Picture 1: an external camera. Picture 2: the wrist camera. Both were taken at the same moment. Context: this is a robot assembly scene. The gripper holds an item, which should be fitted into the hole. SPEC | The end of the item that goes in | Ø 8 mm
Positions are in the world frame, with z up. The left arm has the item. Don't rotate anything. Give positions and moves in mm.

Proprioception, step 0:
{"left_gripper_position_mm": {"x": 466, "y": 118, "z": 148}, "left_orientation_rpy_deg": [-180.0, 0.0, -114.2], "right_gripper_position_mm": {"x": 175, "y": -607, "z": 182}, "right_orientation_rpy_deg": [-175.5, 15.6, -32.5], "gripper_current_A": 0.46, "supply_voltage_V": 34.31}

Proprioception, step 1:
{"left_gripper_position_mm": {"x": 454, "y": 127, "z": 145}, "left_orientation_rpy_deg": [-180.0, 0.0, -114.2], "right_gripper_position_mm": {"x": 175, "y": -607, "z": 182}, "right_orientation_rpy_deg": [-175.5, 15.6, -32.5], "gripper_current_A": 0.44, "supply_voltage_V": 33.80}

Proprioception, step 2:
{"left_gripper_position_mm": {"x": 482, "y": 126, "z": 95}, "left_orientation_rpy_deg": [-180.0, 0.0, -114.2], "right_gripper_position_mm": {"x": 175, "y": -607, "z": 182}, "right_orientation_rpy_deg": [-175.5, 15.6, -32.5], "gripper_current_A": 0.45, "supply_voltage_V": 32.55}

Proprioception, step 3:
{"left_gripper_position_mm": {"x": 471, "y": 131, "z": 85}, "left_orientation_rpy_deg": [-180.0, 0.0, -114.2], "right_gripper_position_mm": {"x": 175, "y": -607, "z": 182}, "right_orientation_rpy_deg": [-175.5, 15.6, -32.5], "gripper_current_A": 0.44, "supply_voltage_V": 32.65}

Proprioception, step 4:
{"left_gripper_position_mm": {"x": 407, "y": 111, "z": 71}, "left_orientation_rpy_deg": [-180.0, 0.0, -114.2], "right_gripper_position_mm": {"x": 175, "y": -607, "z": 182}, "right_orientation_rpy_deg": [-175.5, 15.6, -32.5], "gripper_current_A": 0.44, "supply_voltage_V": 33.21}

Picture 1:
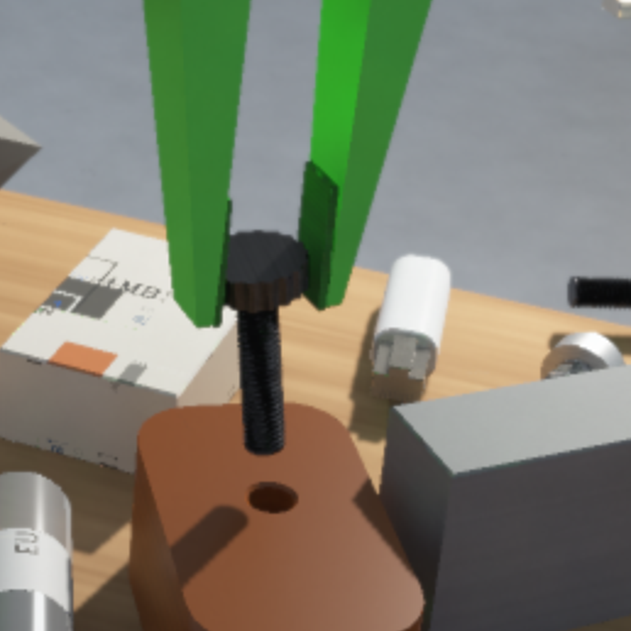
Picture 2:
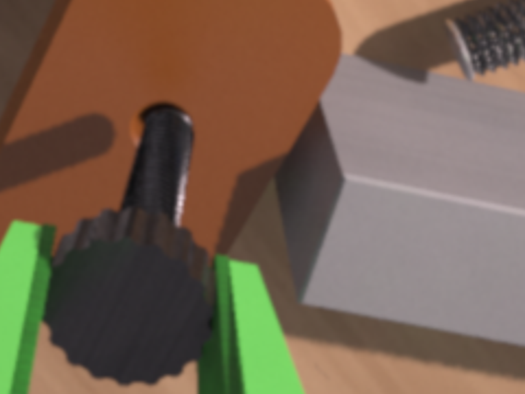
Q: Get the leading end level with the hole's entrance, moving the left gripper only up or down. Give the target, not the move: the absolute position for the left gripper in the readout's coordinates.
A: {"x": 407, "y": 111, "z": 63}

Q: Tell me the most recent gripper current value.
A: 0.44 A

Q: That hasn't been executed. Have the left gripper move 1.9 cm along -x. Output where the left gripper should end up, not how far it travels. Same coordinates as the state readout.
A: {"x": 388, "y": 111, "z": 71}
